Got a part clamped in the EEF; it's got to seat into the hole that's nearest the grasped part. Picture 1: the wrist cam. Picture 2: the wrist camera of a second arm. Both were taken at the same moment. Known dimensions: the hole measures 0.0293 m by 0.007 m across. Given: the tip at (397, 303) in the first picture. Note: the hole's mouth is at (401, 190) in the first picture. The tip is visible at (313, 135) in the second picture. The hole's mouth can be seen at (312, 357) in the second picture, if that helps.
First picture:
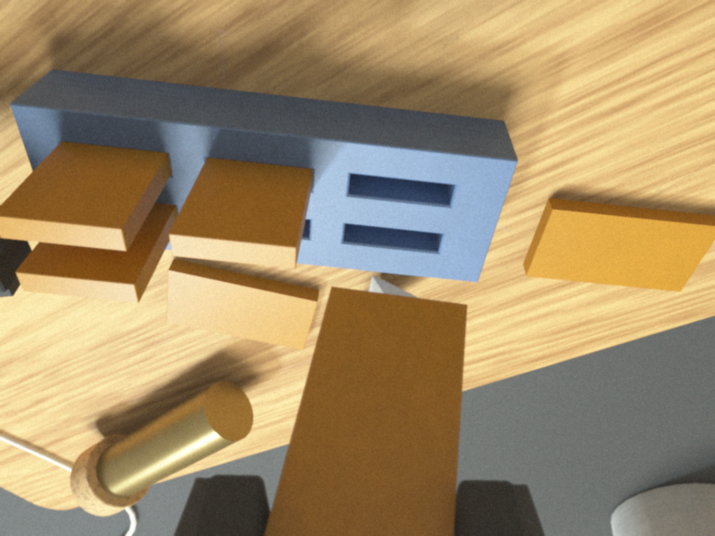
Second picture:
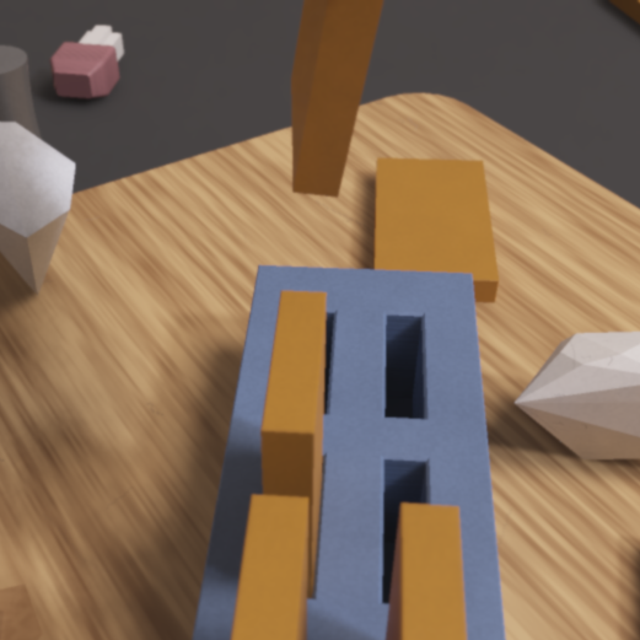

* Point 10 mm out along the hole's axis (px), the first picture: (401, 211)
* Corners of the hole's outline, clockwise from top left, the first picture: (350, 174), (455, 185), (450, 206), (347, 195)
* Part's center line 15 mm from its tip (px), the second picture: (330, 44)
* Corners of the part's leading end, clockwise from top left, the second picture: (291, 78), (331, 84), (337, 198), (292, 193)
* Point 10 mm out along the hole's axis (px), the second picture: (312, 314)
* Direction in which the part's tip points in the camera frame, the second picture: [-0.14, 0.61, 0.78]
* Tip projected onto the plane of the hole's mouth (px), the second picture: (310, 362)
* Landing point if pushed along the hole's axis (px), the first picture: (396, 189)
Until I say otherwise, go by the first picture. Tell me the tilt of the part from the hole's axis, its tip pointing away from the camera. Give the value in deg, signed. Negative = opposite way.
-8
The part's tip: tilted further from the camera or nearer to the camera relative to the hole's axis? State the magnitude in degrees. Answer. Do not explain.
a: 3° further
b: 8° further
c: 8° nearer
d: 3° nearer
c
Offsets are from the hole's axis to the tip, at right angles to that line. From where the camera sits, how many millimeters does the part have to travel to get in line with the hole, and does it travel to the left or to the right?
1.4 mm, to the right
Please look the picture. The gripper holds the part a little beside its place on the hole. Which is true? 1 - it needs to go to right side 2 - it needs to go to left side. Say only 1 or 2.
1
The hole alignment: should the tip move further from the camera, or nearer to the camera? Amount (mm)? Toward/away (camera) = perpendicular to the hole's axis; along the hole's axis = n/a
Further, 0.5 mm
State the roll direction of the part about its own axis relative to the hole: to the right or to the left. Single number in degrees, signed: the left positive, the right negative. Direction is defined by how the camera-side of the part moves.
5
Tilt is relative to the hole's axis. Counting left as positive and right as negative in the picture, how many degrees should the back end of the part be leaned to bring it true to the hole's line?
-8°
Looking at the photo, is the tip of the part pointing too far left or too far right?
It's pointing too far right.
